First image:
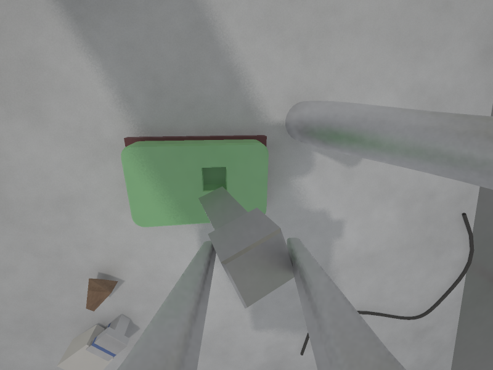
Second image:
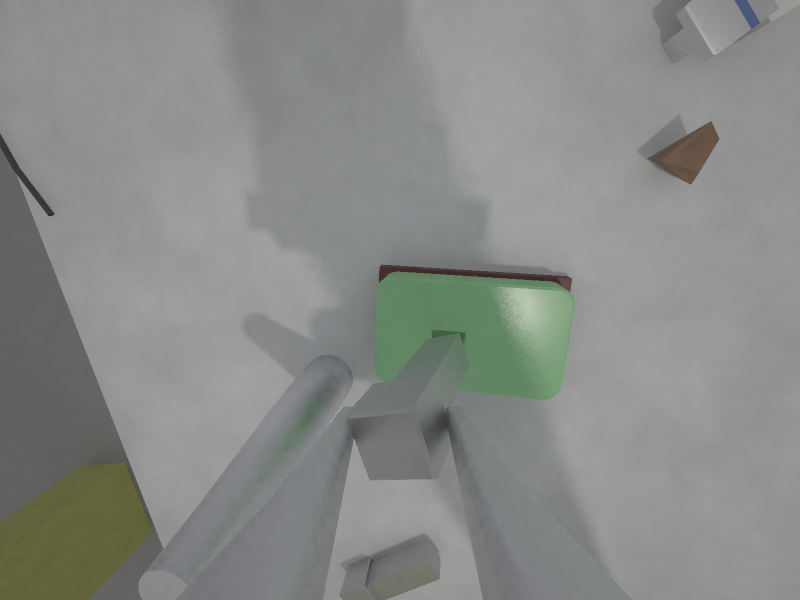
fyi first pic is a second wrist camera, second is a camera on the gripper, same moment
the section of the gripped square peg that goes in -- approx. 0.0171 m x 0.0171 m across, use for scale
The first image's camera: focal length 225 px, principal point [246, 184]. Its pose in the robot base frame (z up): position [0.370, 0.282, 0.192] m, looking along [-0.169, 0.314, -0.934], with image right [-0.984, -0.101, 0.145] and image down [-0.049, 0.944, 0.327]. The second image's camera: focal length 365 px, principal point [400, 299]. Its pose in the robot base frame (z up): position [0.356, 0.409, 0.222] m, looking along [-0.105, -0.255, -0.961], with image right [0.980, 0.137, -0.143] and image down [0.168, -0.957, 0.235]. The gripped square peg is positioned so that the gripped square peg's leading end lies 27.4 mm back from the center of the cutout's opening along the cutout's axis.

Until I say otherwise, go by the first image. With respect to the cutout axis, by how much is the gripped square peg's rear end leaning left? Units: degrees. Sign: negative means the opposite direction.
-13
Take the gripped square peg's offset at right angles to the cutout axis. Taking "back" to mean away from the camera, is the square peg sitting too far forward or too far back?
too far back
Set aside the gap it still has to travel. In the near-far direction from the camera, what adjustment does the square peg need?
Move it nearer the camera.
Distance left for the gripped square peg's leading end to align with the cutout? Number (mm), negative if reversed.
0.1
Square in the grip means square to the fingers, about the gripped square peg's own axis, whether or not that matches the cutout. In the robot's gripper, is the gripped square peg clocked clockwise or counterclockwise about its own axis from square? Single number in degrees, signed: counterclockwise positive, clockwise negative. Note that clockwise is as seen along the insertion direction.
19
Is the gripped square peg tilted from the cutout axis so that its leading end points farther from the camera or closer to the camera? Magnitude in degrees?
3° farther
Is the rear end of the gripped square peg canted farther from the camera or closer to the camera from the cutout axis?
closer
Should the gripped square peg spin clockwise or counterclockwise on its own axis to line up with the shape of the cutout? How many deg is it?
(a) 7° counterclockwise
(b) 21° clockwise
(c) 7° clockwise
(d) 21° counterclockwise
b
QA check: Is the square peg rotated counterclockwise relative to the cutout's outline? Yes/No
Yes
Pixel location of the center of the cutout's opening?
[214, 179]
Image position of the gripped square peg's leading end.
[215, 203]
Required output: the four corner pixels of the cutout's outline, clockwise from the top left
[201, 168], [226, 167], [226, 189], [203, 191]
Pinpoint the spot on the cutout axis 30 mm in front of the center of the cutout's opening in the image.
[215, 193]
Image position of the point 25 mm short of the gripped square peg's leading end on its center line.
[226, 218]
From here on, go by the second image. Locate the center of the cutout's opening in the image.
[447, 347]
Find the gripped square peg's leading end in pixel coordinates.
[447, 352]
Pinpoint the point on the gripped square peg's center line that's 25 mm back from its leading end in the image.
[433, 375]
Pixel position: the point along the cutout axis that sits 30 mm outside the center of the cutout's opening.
[446, 369]
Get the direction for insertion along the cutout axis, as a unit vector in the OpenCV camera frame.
[0.14, -0.24, 0.96]
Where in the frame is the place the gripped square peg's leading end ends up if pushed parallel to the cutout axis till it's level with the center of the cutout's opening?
[448, 334]
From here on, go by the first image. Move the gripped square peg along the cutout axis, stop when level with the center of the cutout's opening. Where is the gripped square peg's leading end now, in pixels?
[215, 188]
